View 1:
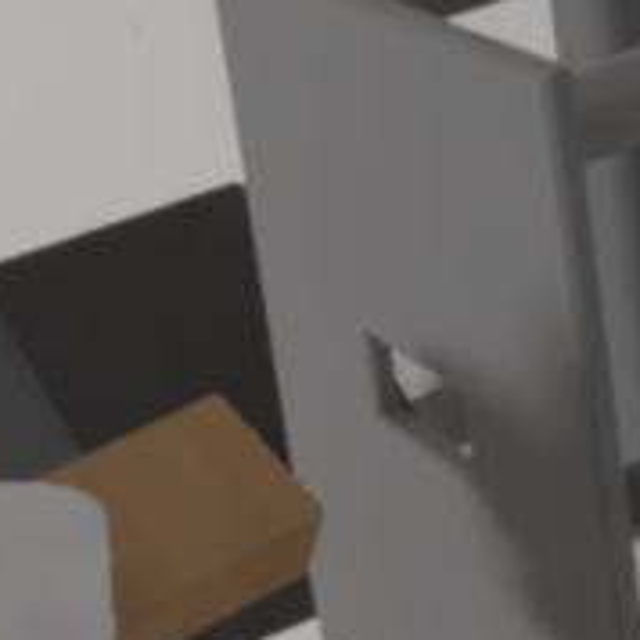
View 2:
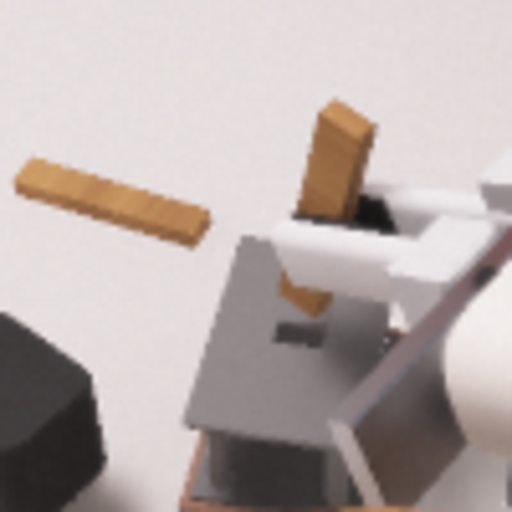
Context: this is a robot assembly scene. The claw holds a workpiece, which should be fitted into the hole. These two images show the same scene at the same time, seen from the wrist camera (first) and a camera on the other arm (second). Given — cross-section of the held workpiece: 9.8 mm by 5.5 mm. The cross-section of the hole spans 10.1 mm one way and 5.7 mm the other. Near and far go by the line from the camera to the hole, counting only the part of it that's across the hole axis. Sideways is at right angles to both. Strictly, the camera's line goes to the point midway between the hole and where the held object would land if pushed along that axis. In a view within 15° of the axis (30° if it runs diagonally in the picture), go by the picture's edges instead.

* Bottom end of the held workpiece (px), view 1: (267, 478)
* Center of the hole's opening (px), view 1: (417, 406)
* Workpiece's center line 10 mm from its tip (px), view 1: (132, 547)
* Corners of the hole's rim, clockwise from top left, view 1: (365, 335), (459, 394), (472, 482), (378, 417)
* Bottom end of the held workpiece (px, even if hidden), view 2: (303, 300)
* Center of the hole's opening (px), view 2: (299, 334)
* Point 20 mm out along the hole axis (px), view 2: (297, 270)
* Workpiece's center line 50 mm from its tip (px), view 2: (345, 127)
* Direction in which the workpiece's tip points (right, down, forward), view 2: [-0.15, 0.65, 0.75]
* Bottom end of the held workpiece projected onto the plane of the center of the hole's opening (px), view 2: (304, 335)
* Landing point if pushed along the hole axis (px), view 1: (428, 416)
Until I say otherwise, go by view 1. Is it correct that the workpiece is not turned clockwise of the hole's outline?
No
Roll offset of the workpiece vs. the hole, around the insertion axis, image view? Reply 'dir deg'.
cw 27
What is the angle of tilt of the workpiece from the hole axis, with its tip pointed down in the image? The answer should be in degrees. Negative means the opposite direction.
-5
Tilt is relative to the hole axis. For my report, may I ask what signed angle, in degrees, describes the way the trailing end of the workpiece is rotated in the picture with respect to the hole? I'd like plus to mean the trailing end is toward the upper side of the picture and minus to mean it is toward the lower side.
-5°
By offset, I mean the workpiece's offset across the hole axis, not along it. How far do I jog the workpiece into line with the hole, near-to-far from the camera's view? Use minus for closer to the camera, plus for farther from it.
+1 mm
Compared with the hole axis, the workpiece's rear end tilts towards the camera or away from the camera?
Towards
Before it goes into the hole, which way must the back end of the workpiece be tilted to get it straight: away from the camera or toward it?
The back end must be tilted 9° away from the camera.
